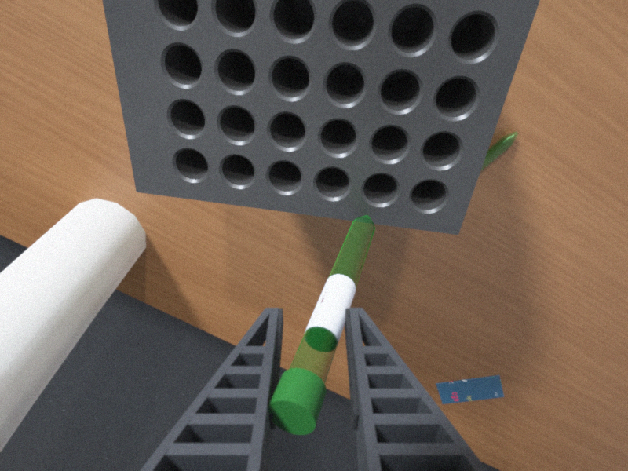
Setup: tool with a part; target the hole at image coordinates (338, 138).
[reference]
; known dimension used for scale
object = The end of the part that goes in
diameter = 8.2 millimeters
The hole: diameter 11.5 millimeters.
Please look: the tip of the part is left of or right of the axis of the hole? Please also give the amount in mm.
11.5 mm right
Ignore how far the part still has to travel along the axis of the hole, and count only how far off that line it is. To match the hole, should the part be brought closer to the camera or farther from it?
Closer
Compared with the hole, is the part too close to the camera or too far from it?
Too far
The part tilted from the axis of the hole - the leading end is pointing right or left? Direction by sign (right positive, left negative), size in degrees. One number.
+10
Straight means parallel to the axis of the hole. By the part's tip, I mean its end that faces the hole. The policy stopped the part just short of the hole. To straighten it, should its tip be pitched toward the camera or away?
Its tip should be pitched toward the camera.
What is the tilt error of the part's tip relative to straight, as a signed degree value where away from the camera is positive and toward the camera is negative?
+3°
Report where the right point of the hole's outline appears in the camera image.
(356, 139)
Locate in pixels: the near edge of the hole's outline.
(338, 120)
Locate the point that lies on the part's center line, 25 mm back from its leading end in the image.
(352, 255)
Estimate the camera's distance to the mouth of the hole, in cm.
13.8 cm
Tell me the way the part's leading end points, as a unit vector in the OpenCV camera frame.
[0.28, -0.50, 0.82]
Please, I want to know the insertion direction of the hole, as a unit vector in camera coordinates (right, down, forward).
[0.11, -0.56, 0.82]
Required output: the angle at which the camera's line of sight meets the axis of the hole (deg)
21
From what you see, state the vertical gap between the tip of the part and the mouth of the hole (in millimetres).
0.3
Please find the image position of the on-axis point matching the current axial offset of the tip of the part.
(338, 138)
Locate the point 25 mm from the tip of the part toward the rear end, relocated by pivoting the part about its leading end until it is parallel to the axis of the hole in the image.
(366, 260)
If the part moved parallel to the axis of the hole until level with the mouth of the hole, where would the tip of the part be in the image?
(367, 217)
